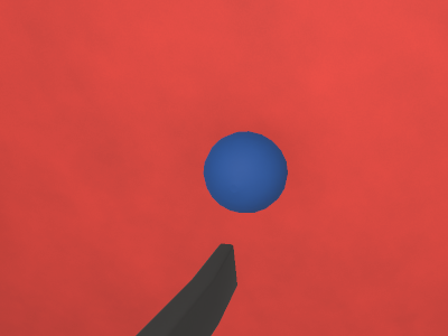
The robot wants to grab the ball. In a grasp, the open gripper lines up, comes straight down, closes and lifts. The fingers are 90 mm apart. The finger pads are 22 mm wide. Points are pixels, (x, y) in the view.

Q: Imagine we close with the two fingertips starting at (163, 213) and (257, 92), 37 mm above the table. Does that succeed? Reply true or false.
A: false
